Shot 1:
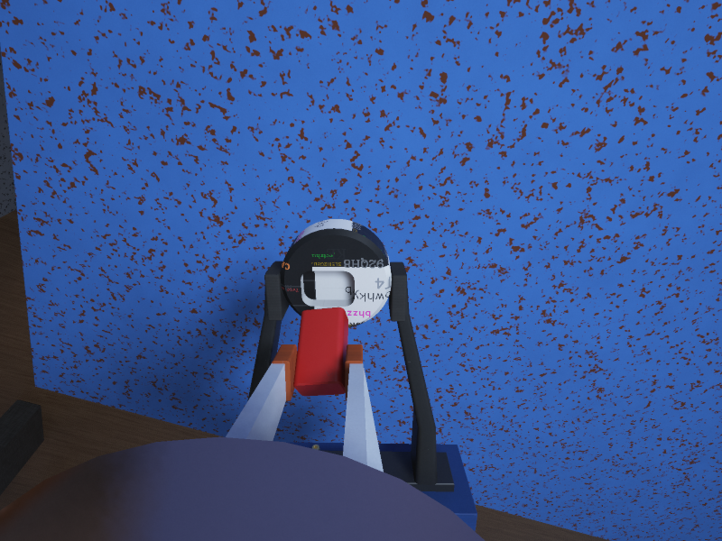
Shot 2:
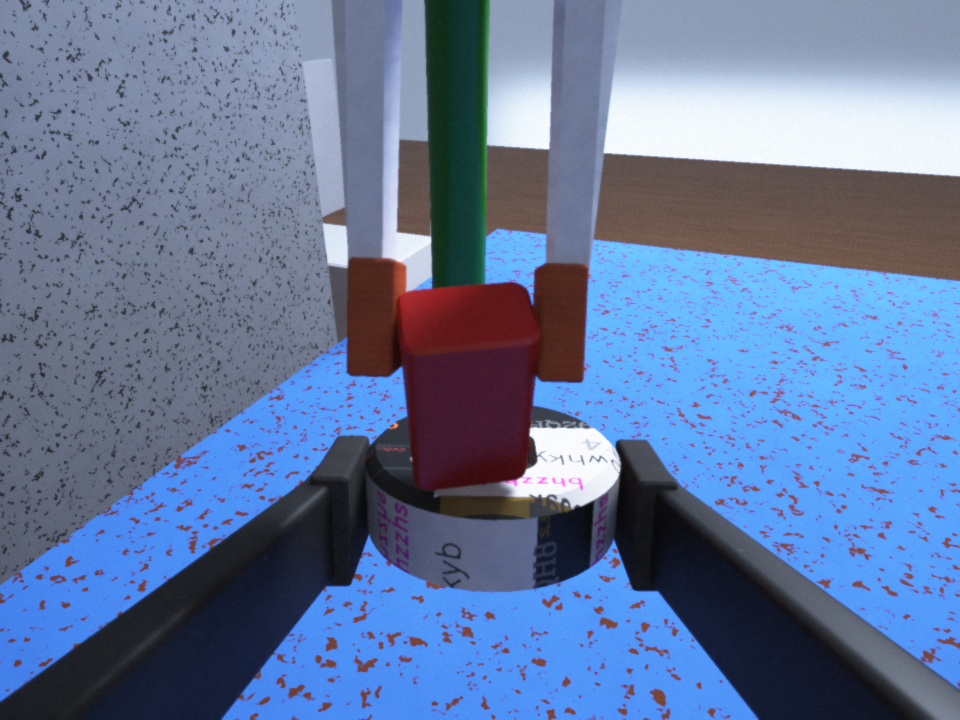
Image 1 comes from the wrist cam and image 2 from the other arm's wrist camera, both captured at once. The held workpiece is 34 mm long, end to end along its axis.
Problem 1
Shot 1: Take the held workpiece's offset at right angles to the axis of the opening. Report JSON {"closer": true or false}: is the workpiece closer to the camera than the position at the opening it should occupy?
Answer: {"closer": false}
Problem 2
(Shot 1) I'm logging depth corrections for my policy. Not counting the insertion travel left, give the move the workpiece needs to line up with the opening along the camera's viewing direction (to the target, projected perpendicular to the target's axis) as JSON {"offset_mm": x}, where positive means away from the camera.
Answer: {"offset_mm": -11}
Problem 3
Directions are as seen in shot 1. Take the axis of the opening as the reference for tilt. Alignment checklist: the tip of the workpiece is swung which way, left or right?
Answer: left
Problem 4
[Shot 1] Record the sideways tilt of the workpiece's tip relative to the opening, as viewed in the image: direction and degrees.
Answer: Left, 6.4°
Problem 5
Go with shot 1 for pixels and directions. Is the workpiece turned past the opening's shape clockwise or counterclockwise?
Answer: counterclockwise
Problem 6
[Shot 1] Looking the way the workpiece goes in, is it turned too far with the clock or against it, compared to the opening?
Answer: Against it
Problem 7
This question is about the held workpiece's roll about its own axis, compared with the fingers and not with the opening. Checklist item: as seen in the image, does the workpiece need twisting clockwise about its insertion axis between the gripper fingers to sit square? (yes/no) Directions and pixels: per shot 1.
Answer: Yes
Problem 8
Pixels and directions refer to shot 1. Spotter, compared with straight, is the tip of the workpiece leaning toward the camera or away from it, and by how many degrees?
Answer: Toward the camera, 28.0°
